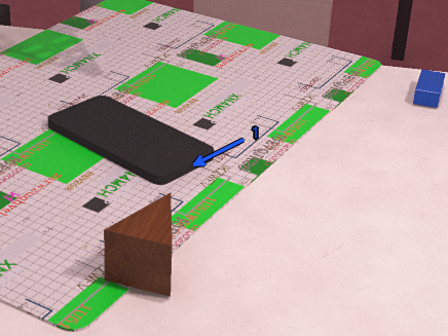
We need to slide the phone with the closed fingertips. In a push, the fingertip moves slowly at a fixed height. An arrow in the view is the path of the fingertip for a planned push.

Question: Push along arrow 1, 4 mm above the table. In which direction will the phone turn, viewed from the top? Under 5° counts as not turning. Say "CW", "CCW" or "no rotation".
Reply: CW
